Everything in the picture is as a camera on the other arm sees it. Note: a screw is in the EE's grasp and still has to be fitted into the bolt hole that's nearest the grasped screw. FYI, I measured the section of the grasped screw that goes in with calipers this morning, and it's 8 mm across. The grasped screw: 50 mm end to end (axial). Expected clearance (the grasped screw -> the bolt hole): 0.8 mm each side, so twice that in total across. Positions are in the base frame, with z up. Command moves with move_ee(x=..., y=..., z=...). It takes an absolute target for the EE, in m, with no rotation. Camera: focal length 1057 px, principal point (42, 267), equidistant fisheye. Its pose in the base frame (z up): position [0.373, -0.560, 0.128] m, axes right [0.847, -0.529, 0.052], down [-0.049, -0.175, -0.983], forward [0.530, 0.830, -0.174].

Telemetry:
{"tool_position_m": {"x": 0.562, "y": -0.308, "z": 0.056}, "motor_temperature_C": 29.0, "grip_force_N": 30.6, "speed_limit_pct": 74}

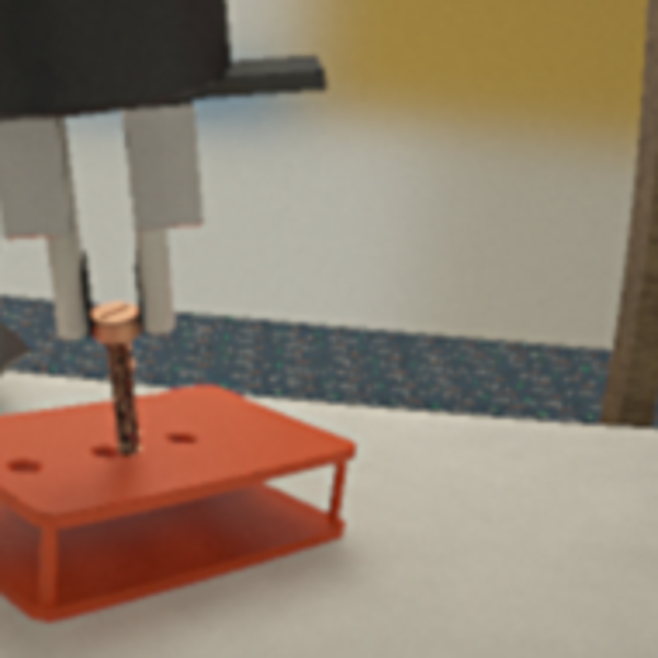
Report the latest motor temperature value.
29.0 C
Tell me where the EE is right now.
{"x": 0.562, "y": -0.308, "z": 0.056}
